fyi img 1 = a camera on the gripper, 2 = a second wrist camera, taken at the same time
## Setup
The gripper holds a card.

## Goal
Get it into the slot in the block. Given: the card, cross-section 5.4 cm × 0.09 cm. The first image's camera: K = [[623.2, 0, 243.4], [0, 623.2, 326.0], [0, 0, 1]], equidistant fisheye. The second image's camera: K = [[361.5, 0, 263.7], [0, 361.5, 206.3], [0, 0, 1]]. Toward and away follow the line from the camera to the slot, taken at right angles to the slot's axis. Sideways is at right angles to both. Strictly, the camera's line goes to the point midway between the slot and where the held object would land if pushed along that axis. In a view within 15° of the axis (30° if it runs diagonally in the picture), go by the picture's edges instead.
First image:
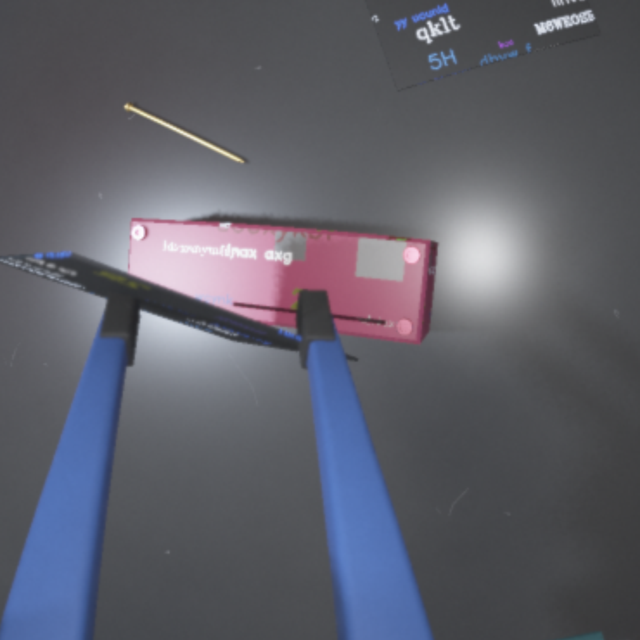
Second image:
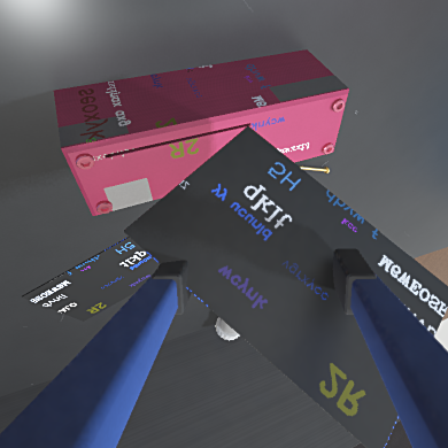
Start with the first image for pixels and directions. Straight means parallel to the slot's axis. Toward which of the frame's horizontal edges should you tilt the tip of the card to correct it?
Toward the top edge
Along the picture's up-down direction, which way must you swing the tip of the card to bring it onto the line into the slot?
Upward
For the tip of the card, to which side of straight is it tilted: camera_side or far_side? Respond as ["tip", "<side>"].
["tip", "camera_side"]
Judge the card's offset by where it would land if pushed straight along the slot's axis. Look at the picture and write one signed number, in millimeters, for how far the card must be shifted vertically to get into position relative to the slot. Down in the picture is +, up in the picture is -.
-8.8 mm
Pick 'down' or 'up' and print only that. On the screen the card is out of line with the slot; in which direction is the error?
down
